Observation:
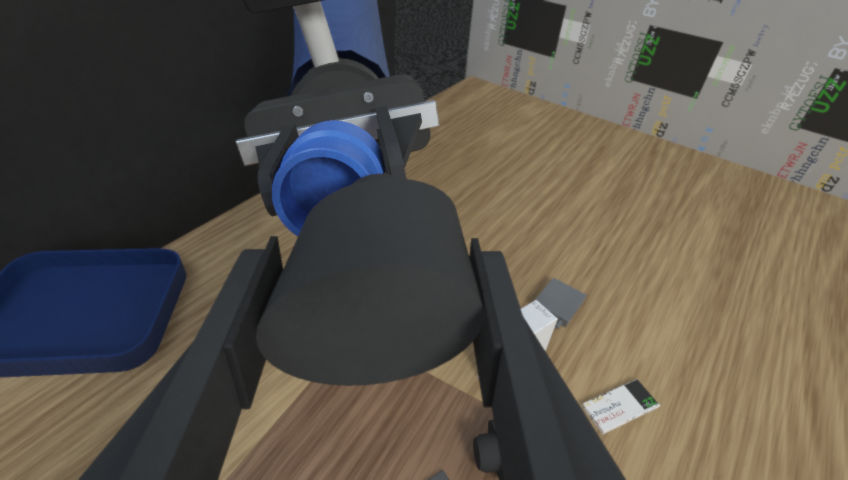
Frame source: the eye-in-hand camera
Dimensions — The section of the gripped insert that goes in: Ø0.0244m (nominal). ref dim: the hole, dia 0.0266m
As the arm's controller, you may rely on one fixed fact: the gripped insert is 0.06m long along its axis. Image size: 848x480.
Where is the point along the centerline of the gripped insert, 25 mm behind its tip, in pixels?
(378, 244)
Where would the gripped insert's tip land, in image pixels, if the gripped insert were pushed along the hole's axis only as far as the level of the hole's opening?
(381, 206)
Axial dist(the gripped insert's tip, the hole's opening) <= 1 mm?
yes
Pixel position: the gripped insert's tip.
(381, 207)
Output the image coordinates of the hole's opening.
(324, 199)
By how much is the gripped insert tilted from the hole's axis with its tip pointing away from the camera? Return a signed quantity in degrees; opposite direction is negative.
0
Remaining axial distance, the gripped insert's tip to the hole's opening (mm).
0.3 mm
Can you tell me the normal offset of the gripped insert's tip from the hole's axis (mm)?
17.4
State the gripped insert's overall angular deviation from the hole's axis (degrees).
1
